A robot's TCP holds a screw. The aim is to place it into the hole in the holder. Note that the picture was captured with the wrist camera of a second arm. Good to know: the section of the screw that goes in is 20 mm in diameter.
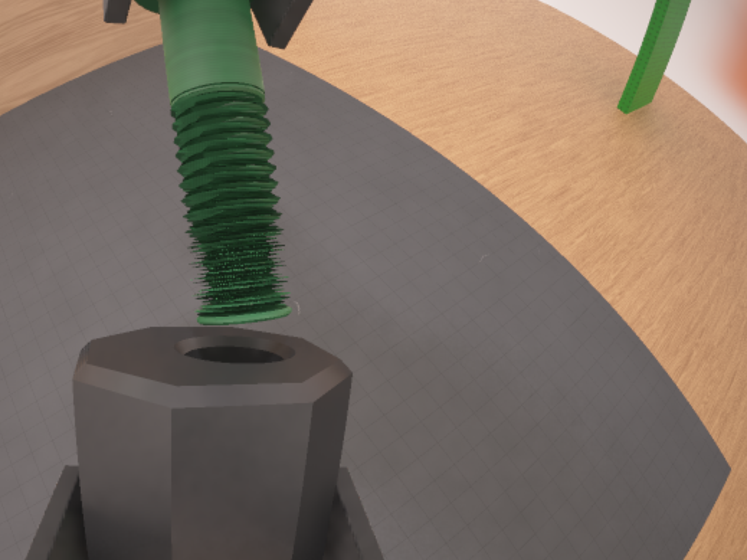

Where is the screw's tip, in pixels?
[244, 318]
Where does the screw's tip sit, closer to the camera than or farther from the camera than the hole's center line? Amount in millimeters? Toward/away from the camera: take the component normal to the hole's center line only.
farther, 2 mm
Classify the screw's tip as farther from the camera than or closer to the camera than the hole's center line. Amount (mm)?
farther, 2 mm
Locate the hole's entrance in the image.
[234, 348]
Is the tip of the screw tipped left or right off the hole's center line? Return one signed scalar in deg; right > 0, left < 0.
9
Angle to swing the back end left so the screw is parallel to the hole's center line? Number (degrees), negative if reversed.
-9
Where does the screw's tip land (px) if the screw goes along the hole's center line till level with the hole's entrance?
[243, 346]
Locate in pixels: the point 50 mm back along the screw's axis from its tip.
[215, 82]
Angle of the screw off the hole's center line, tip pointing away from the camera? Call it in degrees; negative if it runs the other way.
-3
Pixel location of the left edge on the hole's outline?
[184, 345]
